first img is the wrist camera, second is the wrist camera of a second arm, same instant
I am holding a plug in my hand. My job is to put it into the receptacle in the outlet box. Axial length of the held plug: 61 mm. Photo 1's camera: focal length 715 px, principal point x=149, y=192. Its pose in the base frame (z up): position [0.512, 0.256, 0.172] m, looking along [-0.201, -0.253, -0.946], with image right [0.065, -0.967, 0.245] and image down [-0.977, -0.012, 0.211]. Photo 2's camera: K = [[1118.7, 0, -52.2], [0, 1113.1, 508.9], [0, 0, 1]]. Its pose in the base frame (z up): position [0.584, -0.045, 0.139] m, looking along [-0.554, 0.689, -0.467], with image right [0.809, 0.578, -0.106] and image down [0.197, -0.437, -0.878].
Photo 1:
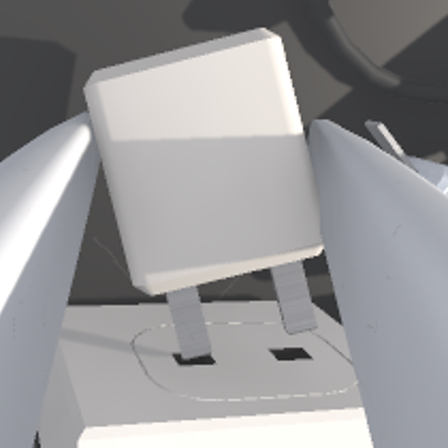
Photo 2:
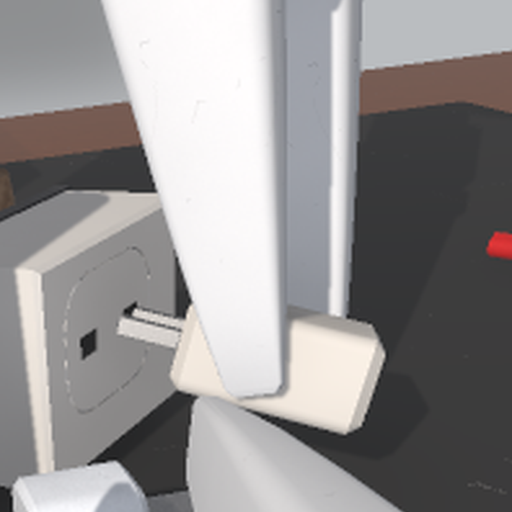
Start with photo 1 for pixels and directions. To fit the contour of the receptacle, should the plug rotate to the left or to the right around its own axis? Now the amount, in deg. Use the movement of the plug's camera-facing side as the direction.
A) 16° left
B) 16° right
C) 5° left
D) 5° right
B

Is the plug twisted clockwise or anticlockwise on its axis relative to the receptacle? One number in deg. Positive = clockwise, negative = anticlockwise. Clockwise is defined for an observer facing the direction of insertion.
16

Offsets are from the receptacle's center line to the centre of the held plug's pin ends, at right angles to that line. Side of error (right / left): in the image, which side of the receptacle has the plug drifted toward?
Right

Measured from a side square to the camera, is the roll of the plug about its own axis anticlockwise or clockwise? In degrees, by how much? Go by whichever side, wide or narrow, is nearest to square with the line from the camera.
anticlockwise, 2°

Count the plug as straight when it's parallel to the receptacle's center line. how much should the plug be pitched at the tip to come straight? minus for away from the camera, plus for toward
-7°

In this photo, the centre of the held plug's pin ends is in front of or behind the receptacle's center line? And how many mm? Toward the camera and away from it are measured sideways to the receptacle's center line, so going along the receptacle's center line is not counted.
in front, 3.2 mm

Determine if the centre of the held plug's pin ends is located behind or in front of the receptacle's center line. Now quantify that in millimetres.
in front, 3.2 mm

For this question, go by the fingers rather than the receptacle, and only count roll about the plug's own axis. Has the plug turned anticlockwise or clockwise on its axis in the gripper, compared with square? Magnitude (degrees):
0°

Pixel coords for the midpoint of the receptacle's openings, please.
x=243, y=356

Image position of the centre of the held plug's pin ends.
x=249, y=342

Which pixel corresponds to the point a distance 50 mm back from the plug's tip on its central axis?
x=190, y=108

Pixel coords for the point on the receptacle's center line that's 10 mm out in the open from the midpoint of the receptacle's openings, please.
x=247, y=312

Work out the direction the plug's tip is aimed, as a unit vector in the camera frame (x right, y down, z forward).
[0.24, 0.97, 0.03]

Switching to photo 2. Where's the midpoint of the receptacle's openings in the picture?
x=110, y=329

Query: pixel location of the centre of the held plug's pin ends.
x=126, y=318

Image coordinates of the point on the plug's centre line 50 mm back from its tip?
x=324, y=368

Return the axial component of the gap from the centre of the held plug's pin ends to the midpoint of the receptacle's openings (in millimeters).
4.6 mm

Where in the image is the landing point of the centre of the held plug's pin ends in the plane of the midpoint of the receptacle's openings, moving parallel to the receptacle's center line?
x=110, y=317

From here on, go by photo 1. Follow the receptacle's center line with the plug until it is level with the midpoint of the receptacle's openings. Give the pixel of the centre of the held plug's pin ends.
x=247, y=363
